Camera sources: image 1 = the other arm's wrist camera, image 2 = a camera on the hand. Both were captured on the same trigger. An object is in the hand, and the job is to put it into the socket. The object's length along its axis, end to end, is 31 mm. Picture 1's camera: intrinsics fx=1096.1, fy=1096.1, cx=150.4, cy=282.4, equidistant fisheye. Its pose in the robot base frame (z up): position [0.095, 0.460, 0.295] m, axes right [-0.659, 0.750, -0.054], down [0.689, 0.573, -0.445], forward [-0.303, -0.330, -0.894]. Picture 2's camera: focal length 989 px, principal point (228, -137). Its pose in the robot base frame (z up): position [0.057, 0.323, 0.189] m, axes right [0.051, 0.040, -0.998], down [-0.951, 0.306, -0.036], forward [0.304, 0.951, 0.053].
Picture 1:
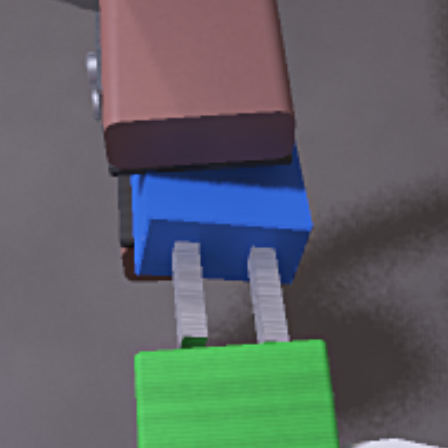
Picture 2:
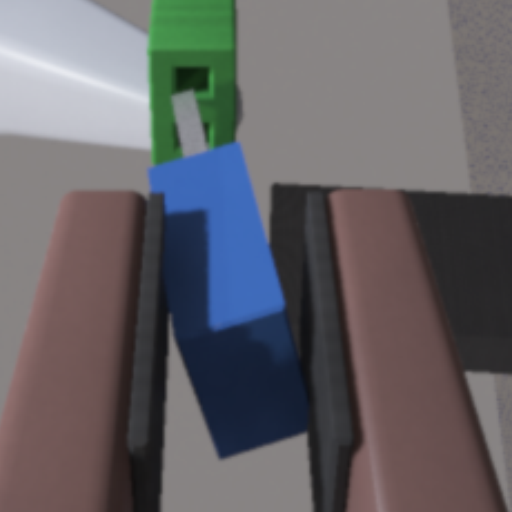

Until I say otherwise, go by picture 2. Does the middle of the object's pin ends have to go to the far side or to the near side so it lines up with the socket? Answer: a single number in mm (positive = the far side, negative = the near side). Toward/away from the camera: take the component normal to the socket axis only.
-0.6
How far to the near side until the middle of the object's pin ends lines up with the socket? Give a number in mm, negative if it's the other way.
0.6
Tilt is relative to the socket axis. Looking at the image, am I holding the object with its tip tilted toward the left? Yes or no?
Yes
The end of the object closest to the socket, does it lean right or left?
It leans left.
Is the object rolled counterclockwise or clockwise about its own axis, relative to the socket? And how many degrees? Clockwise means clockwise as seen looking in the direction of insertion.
12 deg counterclockwise
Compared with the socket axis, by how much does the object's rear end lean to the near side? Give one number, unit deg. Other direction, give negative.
1
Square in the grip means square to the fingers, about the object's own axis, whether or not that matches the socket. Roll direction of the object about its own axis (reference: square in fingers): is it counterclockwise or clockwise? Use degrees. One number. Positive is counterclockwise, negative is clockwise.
12
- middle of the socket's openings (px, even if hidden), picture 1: (230, 367)
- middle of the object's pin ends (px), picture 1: (234, 346)
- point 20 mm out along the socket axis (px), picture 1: (214, 194)
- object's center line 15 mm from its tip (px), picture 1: (220, 233)
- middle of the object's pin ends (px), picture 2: (193, 128)
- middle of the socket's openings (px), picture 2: (193, 110)
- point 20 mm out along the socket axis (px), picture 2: (188, 259)
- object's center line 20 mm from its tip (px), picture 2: (226, 278)
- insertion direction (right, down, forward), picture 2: [-0.01, -0.47, 0.88]
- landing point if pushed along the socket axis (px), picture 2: (193, 114)
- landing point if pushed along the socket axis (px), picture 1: (235, 366)
